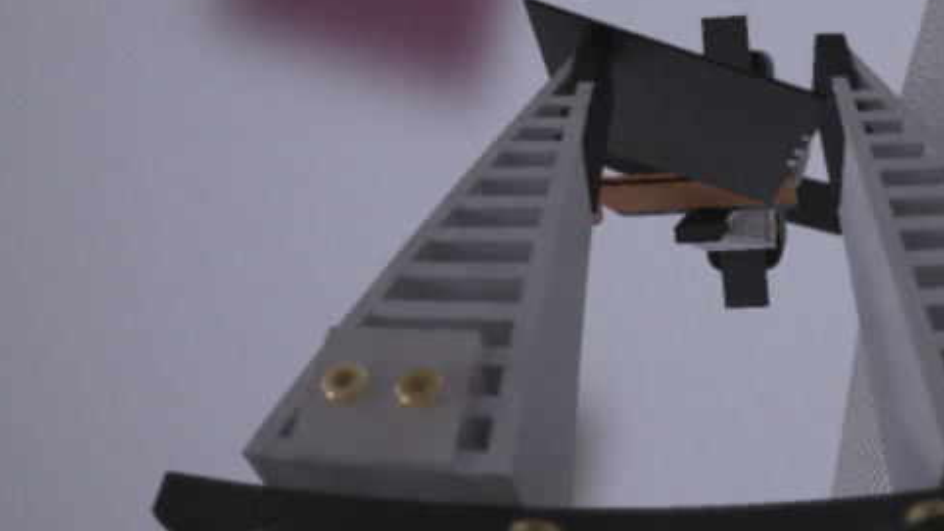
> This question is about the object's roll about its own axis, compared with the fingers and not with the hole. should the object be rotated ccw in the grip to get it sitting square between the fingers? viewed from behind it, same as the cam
yes

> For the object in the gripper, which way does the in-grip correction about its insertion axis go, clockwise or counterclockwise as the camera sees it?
counterclockwise

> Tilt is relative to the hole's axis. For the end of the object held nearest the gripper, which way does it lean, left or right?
right

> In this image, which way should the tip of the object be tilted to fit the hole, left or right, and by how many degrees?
Right, 13 degrees

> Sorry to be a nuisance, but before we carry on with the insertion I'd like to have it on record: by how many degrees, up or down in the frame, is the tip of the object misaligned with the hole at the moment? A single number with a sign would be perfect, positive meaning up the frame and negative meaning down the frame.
-2°

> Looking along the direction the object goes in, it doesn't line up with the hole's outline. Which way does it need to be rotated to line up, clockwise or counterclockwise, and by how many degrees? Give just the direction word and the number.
counterclockwise 19

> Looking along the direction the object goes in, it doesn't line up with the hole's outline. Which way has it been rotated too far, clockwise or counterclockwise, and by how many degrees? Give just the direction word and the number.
clockwise 19

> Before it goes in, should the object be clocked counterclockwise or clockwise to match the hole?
counterclockwise
